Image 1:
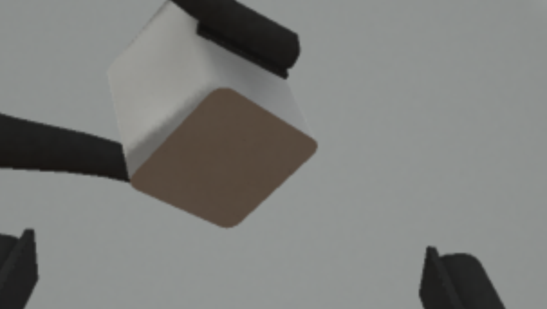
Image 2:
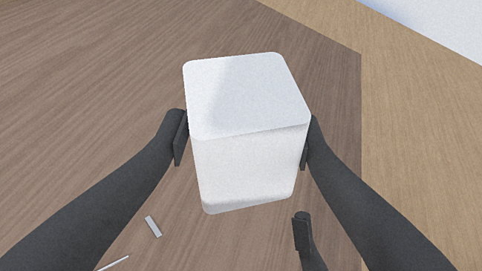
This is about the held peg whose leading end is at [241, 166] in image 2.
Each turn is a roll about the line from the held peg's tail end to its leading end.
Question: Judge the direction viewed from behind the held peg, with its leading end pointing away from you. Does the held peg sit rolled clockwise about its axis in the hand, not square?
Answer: No
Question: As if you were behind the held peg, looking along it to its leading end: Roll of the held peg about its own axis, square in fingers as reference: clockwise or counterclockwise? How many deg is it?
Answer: Counterclockwise, 14°
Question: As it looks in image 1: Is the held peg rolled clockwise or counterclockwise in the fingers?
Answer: Clockwise
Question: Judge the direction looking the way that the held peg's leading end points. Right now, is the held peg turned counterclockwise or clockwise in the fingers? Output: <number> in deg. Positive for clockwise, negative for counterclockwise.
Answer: -14
